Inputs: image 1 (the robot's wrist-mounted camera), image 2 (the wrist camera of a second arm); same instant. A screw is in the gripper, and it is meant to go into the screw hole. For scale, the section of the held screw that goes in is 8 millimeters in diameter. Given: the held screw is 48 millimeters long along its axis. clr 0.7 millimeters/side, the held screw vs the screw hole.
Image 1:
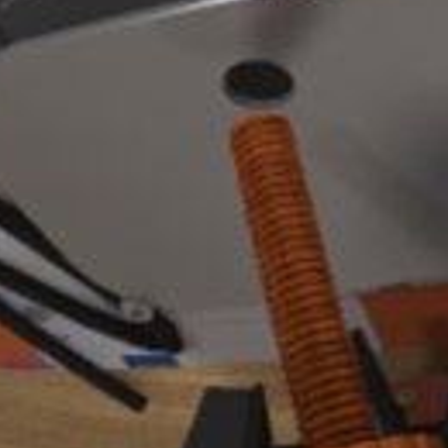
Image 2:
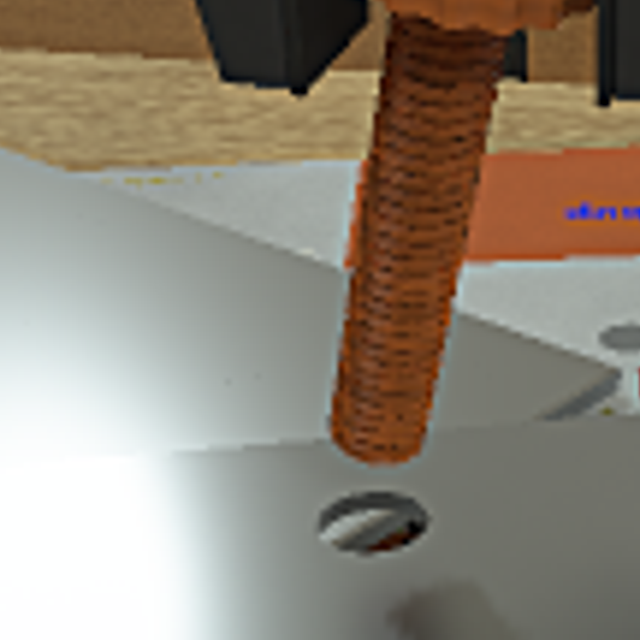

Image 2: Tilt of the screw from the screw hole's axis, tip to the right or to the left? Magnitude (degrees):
11° left

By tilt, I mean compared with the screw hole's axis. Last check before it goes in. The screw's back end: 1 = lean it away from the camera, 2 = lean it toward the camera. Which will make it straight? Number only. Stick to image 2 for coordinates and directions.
1
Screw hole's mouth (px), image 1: (258,85)
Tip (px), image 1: (259,130)
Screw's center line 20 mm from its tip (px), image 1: (297,279)
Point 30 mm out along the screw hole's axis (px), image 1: (236,287)
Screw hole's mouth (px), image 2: (372,521)
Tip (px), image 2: (376,434)
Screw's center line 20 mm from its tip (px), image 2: (413,229)
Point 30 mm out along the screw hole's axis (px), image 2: (340,170)
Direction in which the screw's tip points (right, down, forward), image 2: [-0.15, 0.61, 0.78]
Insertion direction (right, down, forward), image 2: [0.06, 0.78, 0.63]
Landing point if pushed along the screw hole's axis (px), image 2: (384,519)
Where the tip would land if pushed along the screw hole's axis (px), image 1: (265,82)

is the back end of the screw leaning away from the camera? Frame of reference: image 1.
yes

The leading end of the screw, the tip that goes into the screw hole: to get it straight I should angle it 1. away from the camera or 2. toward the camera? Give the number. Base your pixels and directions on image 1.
1
